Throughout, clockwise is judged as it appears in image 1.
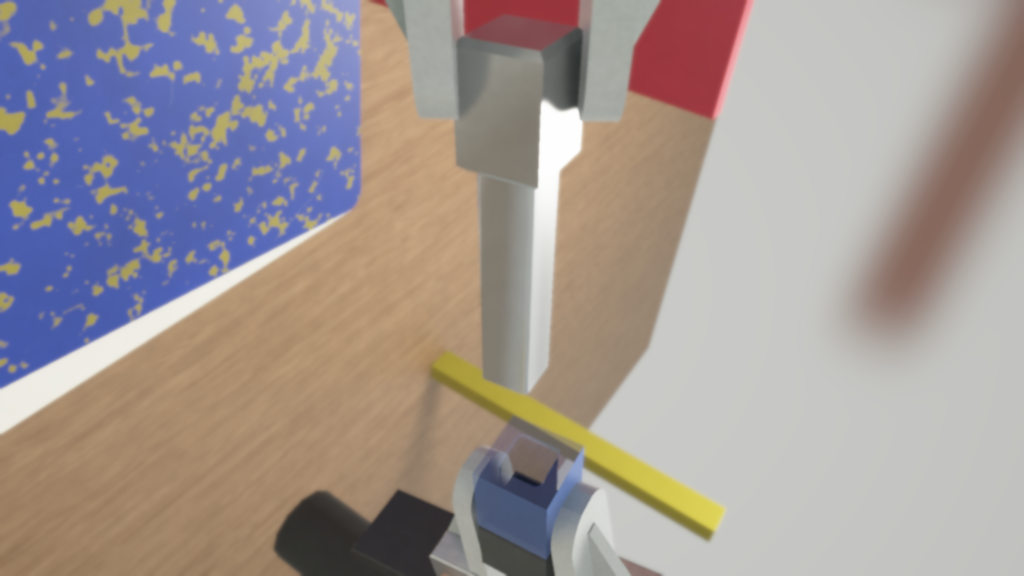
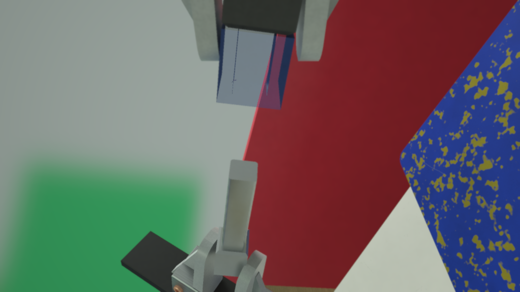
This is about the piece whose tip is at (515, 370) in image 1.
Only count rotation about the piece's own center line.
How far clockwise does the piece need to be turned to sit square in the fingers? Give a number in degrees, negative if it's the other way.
-28
